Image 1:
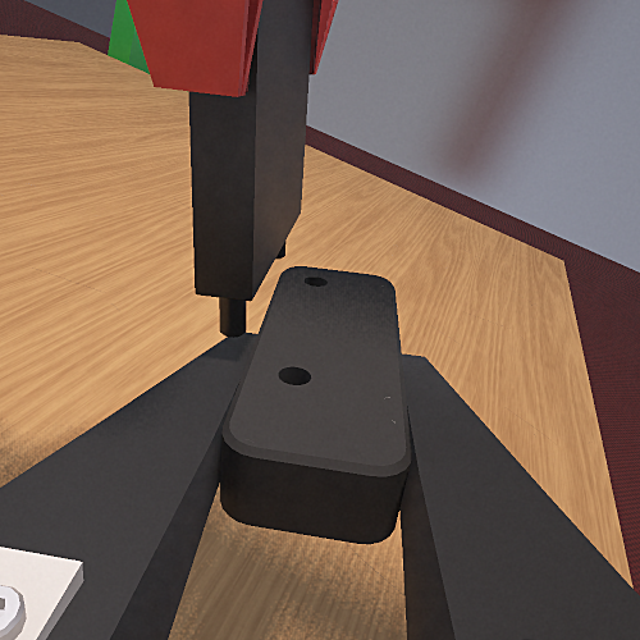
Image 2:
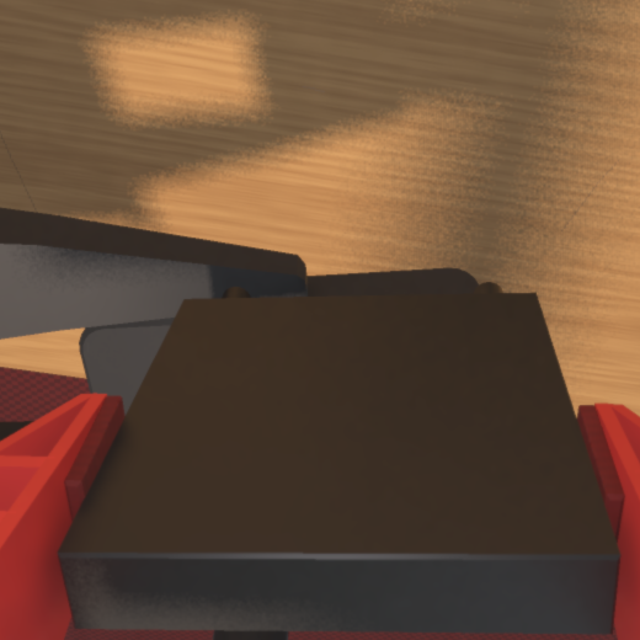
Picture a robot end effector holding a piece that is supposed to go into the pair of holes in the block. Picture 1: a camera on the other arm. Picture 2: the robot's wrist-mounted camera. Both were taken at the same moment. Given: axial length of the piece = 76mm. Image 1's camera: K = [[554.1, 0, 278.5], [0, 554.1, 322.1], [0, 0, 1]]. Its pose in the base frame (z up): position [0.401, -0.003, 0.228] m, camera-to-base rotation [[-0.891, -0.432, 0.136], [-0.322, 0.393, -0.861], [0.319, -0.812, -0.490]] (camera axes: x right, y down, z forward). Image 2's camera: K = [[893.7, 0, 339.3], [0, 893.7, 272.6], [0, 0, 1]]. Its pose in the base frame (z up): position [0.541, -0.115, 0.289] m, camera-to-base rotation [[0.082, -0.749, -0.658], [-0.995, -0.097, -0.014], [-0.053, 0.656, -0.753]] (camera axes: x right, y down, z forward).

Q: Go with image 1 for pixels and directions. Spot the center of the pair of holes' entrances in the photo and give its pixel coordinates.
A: (306, 321)

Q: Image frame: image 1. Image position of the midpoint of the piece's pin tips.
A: (257, 288)

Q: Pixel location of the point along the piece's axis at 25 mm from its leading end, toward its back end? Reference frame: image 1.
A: (259, 187)

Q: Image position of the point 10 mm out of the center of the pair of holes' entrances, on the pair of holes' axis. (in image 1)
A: (311, 280)

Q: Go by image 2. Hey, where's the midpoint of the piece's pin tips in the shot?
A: (361, 296)

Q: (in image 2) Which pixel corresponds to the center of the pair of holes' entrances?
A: (310, 357)

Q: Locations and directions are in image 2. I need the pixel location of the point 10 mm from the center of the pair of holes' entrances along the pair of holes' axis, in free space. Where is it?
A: (306, 386)

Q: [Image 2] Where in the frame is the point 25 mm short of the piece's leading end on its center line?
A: (355, 364)

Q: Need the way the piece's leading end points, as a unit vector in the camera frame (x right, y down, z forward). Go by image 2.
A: [0.06, -0.41, 0.91]

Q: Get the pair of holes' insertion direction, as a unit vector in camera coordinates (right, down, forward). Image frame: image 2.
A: [0.06, -0.44, 0.89]

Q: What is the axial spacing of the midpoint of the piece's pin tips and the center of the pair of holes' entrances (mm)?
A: 1.3

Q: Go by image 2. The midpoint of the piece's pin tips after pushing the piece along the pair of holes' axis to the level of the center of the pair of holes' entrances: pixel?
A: (361, 293)

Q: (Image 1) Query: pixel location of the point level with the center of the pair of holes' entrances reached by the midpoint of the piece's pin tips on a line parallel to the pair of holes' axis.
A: (257, 293)

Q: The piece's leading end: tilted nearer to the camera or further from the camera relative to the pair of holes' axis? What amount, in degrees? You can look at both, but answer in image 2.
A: 2° further

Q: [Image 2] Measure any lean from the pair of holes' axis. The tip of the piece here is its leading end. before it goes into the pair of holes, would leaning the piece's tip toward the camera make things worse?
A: no

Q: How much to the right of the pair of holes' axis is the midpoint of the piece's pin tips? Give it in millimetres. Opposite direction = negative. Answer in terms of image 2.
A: +8.1

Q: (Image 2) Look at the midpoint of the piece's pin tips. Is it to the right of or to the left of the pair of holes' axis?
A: Right

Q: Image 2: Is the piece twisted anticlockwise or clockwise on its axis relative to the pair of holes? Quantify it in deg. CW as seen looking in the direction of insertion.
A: 2° clockwise

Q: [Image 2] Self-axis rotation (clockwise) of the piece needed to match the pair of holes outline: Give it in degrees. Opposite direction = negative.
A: -2

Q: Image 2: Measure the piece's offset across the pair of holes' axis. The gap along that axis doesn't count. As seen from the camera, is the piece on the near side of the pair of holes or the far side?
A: near

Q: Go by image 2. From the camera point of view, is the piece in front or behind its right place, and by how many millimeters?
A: In front, 15.6 mm

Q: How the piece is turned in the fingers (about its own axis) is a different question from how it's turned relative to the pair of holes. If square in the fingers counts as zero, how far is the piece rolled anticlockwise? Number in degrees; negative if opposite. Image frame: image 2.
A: +2

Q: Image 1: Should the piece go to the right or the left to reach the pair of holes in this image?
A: The right

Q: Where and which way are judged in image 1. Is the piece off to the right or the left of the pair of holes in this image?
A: The left
